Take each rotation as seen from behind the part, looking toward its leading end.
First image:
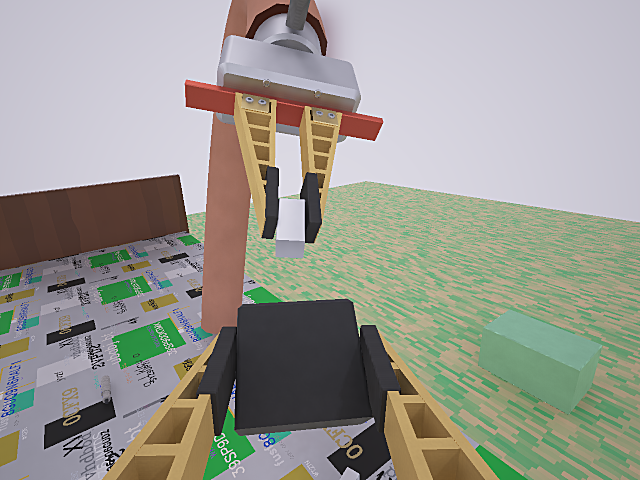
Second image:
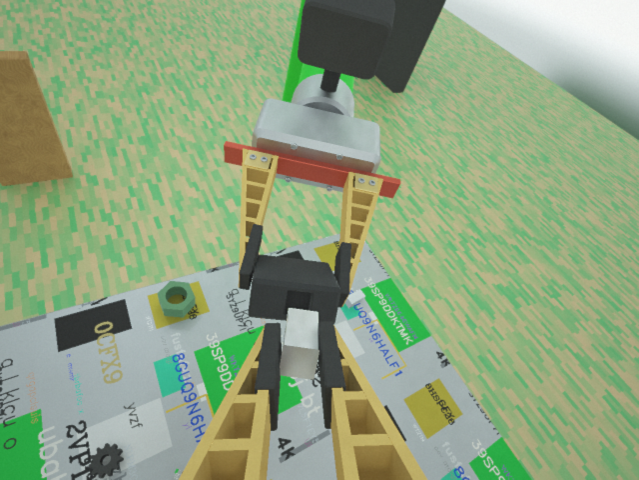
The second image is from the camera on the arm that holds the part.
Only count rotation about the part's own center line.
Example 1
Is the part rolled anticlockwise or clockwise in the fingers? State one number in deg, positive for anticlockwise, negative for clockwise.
-9
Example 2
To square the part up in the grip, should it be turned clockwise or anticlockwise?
anticlockwise
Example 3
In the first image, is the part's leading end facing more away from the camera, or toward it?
toward
